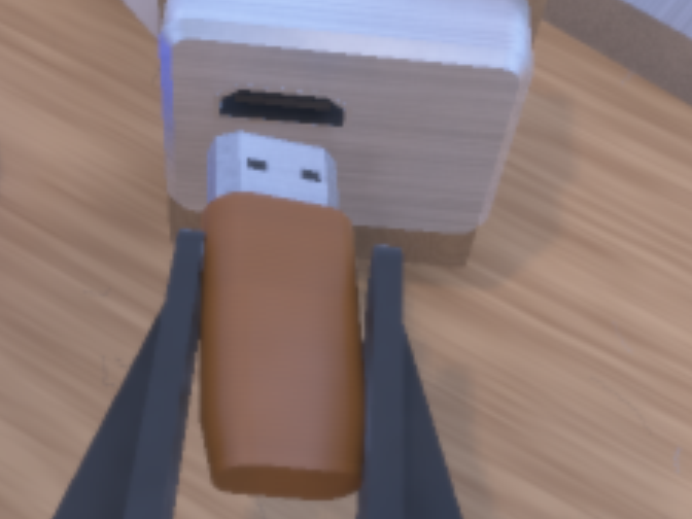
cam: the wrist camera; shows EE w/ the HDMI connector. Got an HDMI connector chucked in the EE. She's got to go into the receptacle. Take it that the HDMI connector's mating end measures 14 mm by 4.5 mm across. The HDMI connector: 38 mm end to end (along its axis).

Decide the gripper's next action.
Swing the HDMI connector's rear end 7° left, pivoting on its tip. Turn it 19° counterclockwise, as seen from its rear end. Move the HDMI connector 3.5 mm away from the camera. Then slide it straight in.

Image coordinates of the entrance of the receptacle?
[282, 107]

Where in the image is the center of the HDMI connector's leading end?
[275, 150]

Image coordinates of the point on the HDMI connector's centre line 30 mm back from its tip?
[284, 402]

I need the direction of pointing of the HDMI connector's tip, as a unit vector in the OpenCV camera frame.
[-0.08, -0.80, 0.60]

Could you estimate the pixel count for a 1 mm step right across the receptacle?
8.6

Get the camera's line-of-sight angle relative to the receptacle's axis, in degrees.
50°

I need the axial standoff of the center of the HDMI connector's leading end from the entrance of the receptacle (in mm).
9.2 mm

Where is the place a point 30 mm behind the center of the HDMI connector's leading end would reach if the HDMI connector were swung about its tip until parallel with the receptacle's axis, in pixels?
[248, 399]

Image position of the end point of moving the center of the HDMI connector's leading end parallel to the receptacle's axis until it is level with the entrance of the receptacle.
[281, 87]

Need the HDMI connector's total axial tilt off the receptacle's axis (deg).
7°
